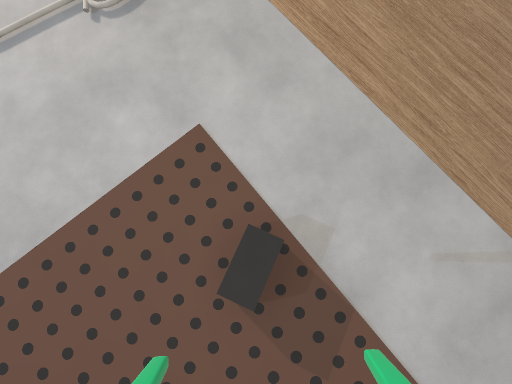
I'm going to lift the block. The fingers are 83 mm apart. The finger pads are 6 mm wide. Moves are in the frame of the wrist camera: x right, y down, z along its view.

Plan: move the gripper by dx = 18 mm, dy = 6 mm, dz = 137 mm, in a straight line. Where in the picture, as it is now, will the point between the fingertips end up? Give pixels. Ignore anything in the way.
(282, 280)

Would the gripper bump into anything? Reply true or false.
true

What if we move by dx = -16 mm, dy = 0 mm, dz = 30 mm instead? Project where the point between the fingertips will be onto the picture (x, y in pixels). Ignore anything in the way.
(232, 327)

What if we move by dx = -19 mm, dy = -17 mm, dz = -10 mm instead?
(218, 329)

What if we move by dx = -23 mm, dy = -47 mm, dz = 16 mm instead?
(216, 241)

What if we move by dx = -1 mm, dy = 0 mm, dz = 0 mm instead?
(263, 358)

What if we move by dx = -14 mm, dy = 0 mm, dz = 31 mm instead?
(237, 326)

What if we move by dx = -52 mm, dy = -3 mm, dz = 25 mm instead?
(161, 324)
